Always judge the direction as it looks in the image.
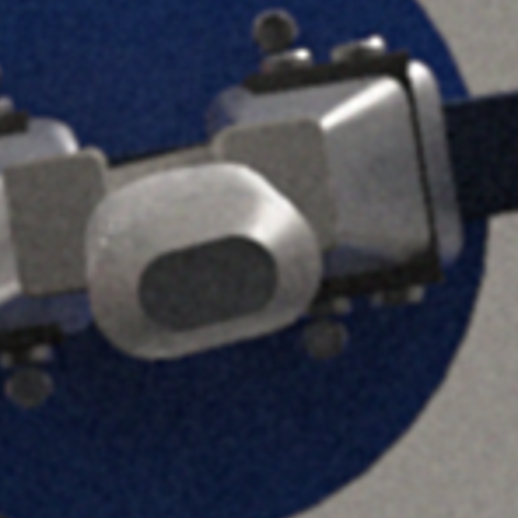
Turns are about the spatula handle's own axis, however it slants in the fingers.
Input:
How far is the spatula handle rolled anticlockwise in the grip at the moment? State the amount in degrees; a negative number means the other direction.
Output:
5
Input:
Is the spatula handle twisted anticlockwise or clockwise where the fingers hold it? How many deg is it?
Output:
5 degrees anticlockwise
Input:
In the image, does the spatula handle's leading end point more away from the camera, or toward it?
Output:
Toward
